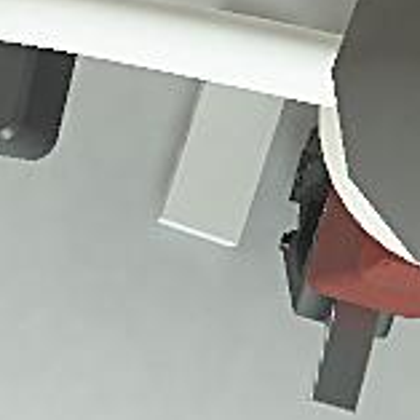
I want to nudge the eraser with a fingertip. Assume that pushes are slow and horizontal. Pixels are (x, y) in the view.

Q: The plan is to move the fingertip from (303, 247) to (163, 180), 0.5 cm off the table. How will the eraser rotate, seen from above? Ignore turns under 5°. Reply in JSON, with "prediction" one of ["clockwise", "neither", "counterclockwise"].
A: {"prediction": "clockwise"}
